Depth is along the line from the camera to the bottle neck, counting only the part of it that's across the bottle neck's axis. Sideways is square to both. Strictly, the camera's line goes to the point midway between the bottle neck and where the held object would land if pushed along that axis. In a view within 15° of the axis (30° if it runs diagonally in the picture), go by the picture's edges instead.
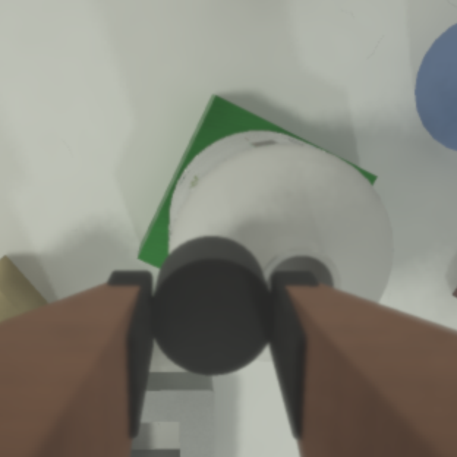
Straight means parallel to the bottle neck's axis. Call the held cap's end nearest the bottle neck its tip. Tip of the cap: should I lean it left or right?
Left.

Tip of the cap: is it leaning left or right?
Right.

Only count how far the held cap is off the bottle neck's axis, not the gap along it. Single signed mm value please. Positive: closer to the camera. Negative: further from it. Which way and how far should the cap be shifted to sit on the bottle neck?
-8.4

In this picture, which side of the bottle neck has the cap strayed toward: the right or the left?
It has strayed toward the left.

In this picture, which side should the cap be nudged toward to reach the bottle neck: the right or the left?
It should be nudged toward the right.

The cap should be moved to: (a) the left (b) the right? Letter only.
b
